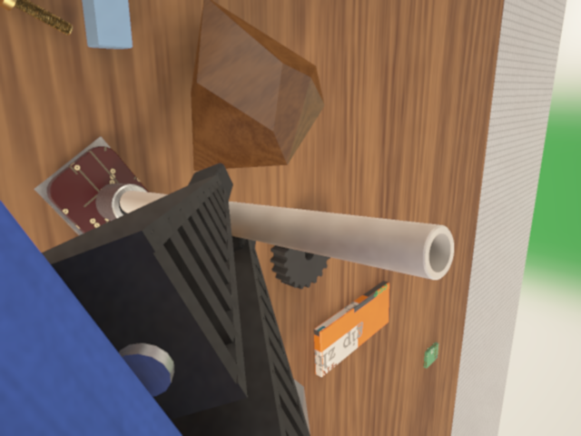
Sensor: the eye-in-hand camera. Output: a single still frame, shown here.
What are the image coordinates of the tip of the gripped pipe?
[131, 202]
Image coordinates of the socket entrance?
[132, 204]
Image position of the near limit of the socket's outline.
[118, 202]
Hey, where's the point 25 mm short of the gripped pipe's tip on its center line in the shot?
[163, 207]
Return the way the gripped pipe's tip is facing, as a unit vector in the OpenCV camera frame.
[-0.64, -0.09, 0.76]
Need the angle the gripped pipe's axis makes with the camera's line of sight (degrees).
20.7 deg
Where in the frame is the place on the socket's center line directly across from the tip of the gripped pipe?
[135, 204]
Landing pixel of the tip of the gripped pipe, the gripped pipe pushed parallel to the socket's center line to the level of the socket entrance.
[129, 201]
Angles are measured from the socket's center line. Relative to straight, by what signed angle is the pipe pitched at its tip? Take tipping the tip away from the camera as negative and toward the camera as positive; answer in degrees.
-2.0°
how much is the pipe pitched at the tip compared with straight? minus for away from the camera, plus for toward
-2.0°
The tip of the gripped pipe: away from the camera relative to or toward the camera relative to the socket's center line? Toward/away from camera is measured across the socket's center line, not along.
Toward
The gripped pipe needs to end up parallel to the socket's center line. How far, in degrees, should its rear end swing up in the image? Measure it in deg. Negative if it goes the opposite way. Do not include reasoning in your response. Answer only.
+0.7
